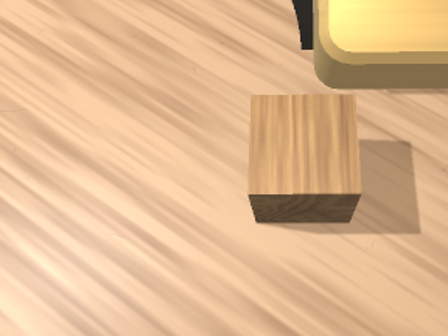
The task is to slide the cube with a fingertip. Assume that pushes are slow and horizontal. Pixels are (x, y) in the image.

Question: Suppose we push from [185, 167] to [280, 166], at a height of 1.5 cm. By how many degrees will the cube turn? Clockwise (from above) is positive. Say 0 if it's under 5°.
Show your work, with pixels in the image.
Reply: In the image, it goes mostly right.
The center of mass is at [303, 162]. Projected to the push's height, it's at [302, 166].
The push's line passes through the center of mass.
Pushing right, through the center of mass, slides it with almost no turn.
Answer: 0
